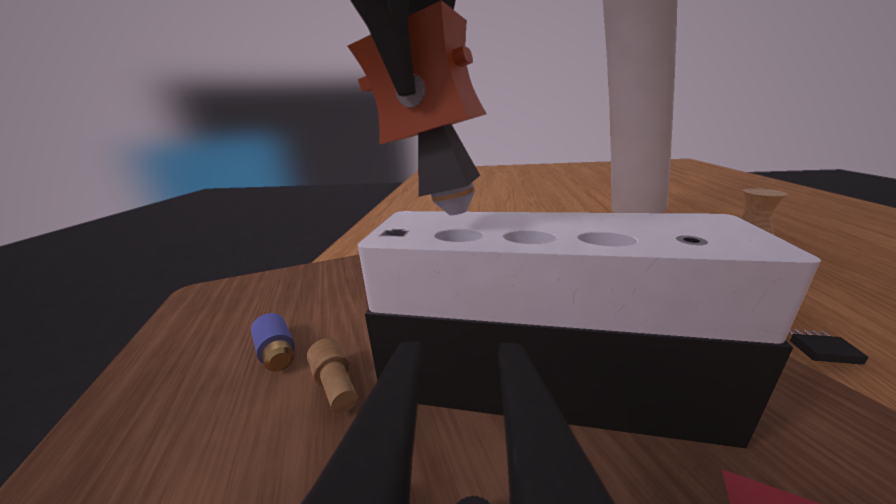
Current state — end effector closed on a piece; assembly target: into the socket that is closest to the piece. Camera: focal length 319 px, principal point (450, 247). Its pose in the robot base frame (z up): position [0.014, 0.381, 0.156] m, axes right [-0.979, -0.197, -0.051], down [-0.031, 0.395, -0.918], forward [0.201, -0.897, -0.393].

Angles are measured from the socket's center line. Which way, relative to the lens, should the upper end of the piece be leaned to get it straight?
Toward the lens
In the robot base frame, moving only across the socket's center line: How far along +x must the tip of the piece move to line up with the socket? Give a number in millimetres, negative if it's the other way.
-0.5
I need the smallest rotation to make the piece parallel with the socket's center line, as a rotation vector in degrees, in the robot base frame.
[-1, -13, 0]
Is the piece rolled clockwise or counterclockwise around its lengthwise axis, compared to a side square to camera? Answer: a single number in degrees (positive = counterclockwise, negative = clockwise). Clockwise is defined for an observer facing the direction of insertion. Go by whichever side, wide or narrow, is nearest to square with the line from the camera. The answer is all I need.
-22
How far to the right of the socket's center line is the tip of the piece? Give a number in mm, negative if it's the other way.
-0.1
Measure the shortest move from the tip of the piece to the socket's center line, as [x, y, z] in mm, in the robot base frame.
[-0.5, 2.3, 0.0]
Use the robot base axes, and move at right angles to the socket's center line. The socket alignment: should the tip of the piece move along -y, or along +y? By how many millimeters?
+y, 2.3 mm
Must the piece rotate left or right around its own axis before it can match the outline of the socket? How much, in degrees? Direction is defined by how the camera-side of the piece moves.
right, 8°
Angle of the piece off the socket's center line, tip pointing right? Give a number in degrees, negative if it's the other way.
+12
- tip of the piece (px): (457, 213)
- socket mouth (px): (459, 234)
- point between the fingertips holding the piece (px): (425, 94)
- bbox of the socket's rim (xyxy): [434, 228, 483, 241]
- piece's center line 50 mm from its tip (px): (429, 106)
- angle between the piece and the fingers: 6°
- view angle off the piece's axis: 77°
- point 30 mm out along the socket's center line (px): (456, 174)
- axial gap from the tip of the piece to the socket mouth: 10.6 mm
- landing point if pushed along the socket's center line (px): (458, 233)
